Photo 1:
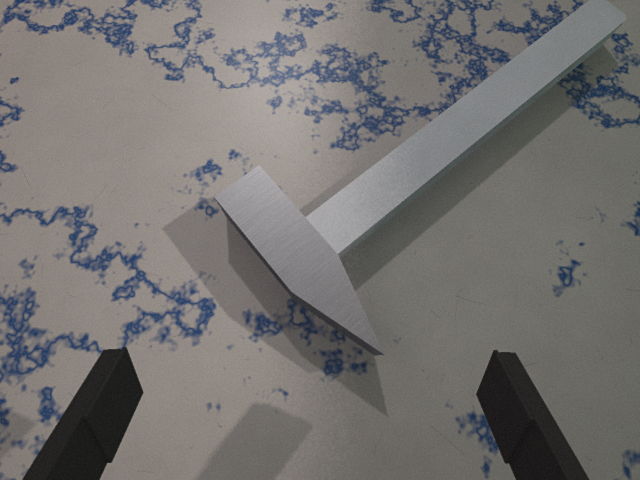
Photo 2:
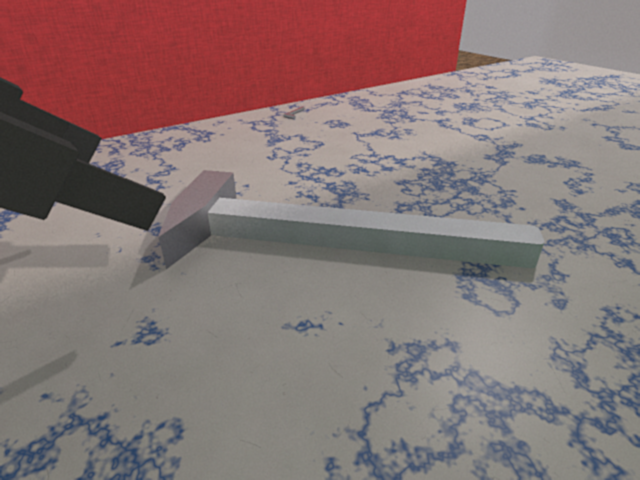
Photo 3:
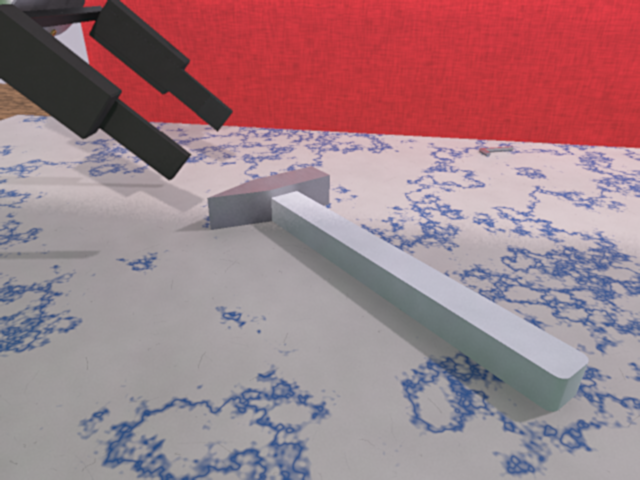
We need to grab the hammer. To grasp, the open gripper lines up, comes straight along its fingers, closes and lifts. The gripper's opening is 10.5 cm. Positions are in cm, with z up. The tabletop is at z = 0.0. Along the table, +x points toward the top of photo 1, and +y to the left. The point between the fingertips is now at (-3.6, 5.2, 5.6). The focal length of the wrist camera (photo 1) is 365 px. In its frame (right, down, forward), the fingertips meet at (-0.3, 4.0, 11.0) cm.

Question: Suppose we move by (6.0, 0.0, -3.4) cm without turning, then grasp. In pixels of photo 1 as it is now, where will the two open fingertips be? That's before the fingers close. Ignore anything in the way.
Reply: (193, 221) and (432, 224)

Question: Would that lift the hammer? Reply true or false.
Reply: false

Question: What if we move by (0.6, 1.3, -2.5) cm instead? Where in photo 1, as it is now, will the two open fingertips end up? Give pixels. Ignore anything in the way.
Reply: (135, 350) and (418, 352)

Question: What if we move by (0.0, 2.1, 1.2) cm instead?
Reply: (37, 371) and (429, 374)

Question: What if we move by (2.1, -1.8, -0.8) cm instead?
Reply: (208, 304) and (515, 307)

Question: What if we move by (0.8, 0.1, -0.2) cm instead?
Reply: (140, 342) and (475, 344)

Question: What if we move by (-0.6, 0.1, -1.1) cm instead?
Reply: (147, 388) and (468, 390)
